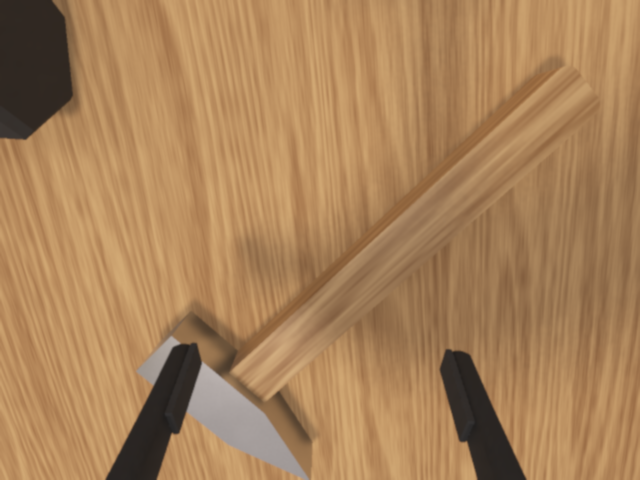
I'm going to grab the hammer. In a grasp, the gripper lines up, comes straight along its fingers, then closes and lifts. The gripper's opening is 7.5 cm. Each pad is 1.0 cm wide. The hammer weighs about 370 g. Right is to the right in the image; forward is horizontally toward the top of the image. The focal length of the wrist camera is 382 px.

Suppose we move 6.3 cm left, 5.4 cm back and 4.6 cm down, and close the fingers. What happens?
A finger hits the hammer on the way in.

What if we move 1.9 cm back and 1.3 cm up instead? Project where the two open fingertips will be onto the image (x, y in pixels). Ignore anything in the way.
(191, 436) and (449, 443)

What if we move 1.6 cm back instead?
(204, 397) and (437, 403)

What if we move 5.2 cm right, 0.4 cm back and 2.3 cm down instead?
(359, 330) and (563, 335)

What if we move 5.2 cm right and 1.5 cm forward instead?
(369, 310) and (622, 316)

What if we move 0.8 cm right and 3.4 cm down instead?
(247, 305) and (437, 310)

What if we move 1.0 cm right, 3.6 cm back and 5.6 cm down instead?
(263, 356) and (421, 360)
